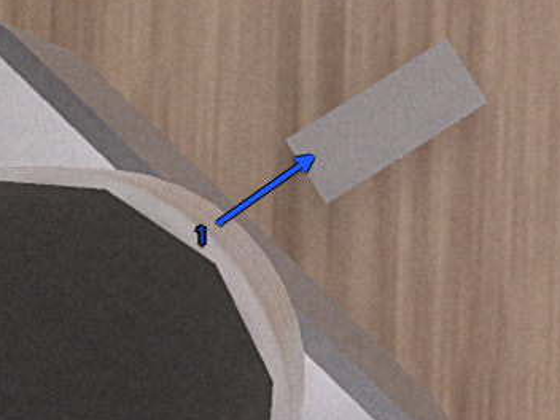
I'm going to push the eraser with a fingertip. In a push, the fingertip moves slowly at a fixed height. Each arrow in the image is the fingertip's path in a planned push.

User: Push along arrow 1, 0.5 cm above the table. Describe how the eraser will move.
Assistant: It slides along with almost no turn.
